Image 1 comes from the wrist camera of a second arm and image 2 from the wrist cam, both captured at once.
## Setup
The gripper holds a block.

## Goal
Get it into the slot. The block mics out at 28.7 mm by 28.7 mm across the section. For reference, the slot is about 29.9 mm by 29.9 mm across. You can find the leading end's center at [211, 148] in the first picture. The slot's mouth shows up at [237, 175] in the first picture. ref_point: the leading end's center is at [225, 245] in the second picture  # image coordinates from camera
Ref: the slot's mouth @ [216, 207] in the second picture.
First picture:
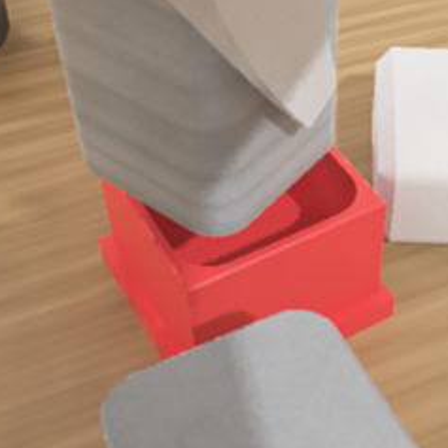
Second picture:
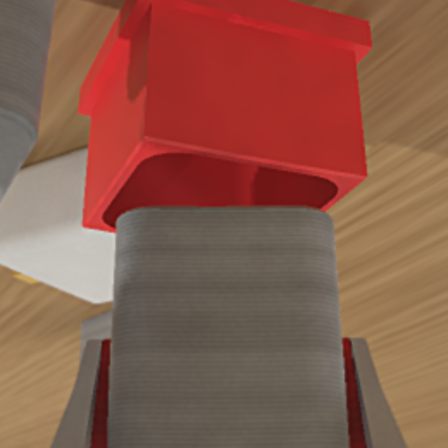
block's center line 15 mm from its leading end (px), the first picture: [203, 66]
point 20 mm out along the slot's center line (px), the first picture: [230, 71]
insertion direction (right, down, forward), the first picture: [-0.03, 0.71, 0.70]
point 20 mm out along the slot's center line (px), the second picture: [216, 335]
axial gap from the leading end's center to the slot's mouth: 7.7 mm
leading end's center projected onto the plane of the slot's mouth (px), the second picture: [224, 196]
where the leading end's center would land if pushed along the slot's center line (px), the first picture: [214, 185]
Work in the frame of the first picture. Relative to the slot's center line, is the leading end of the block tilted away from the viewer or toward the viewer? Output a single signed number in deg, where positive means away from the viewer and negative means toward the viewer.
0
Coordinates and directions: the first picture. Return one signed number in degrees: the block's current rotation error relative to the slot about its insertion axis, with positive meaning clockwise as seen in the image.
-22
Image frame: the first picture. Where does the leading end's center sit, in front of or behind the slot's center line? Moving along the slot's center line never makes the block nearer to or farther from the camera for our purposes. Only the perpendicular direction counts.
in front
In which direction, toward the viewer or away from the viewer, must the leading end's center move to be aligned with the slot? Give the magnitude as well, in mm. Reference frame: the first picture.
away, 1.9 mm
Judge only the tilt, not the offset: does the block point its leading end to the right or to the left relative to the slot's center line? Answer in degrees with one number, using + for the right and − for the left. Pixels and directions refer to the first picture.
0
